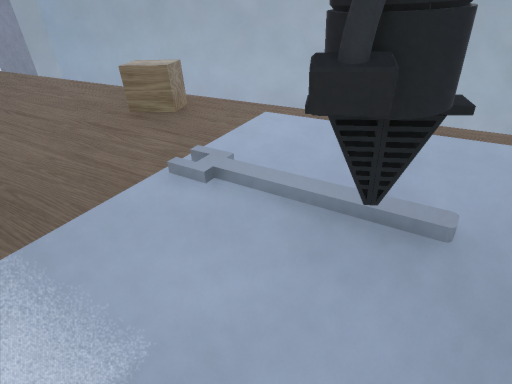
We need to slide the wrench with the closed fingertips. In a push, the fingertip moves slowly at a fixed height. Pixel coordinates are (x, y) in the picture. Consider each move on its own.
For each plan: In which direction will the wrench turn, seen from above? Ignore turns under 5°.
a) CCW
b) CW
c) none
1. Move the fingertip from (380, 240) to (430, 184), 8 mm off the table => a
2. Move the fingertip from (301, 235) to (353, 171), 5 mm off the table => a
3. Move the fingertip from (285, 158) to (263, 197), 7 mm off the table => a
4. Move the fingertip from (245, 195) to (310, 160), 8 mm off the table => b
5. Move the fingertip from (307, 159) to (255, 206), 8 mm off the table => b
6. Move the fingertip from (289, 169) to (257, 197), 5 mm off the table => a
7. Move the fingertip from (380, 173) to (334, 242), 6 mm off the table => b
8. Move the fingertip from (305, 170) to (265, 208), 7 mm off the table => b
